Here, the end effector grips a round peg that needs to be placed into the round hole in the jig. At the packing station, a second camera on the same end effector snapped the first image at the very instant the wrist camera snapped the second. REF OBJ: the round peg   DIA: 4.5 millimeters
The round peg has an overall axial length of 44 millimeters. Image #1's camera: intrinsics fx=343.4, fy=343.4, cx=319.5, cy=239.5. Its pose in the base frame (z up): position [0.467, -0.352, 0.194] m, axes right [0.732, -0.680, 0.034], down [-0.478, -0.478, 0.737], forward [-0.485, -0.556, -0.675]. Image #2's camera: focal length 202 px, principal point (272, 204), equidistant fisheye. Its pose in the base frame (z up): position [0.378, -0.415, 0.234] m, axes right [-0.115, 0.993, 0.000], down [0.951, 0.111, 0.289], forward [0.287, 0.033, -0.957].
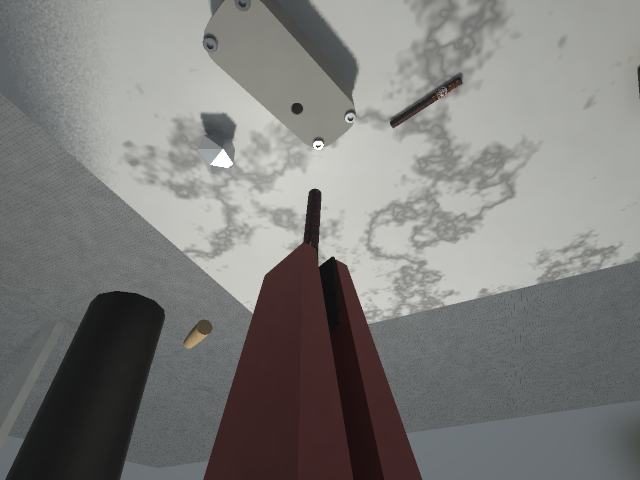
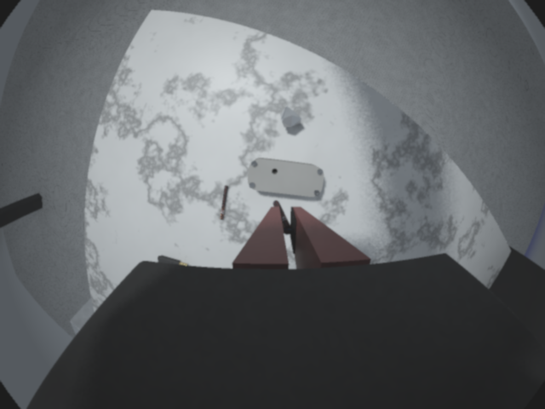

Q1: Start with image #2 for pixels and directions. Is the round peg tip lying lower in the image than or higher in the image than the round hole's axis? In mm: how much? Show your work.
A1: Leading end at (276, 203), round hole at (274, 171)
Gap along the axis ≈ 78.4 mm
Pushed straight in, it lands at (274, 182)
Its miss has a component of 10.7 px toward the bottom of the picture
Scale that way ≈ 0.94 px/mm
Offset = 10.7 / 0.94 = 11.4 mm
Final answer: lower, 11.4 mm

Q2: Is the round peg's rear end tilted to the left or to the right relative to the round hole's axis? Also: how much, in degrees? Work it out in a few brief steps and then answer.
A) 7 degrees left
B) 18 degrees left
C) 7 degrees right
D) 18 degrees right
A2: Leading end at (276, 203)
30 mm back along its center line: (283, 219)
If it were straight, that would be at (277, 218)
The difference has a component of 6.3 px to the right
At about 1.84 px/mm, that's 6.3 / 1.84 = 3.4 mm
Its rear end leans asin(3.4 / 30) = 7° that way, so its leading end points to the left
Final answer: C

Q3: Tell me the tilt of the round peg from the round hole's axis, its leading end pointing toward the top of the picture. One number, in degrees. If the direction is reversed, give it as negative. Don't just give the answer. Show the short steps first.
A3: Leading end at (276, 203)
30 mm back along its center line: (283, 219)
If it were straight, that would be at (277, 218)
The difference has a component of 1.2 px toward the bottom of the picture
At about 1.72 px/mm, that's 1.2 / 1.72 = 0.7 mm
Its rear end leans asin(0.7 / 30) = 1° that way, so its leading end points toward the top of the picture
Final answer: +1
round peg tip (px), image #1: (315, 193)
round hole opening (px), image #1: (297, 108)
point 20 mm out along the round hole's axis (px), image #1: (296, 128)
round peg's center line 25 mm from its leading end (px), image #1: (310, 243)
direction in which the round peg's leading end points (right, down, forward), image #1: [0.04, -0.67, 0.74]
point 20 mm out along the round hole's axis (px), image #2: (275, 174)
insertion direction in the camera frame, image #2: [0.00, -0.29, 0.96]
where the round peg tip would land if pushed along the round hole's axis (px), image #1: (311, 91)

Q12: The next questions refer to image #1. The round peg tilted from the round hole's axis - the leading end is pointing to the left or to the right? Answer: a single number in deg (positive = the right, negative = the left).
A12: +4

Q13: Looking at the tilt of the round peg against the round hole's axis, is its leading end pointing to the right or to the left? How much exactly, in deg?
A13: right, 4 degrees
